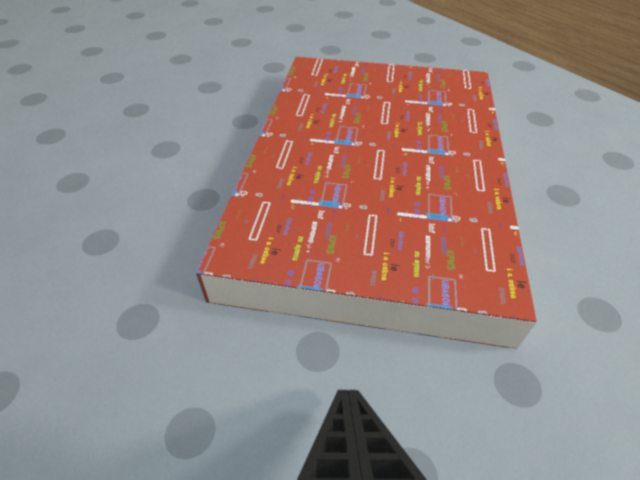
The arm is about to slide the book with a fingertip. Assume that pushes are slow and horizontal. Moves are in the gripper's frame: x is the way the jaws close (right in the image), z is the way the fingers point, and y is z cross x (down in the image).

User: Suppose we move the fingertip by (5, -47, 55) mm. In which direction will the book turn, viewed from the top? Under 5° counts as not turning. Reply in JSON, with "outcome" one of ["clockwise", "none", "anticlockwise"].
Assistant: {"outcome": "none"}

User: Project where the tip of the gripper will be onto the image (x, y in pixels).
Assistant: (352, 246)

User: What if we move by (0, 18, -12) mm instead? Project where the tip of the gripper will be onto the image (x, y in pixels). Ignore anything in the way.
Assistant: (348, 465)

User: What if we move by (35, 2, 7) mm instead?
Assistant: (438, 393)

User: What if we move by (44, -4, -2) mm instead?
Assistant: (472, 389)

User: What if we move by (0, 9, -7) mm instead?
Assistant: (348, 430)

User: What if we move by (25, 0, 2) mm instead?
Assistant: (417, 395)

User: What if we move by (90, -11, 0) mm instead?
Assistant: (598, 369)
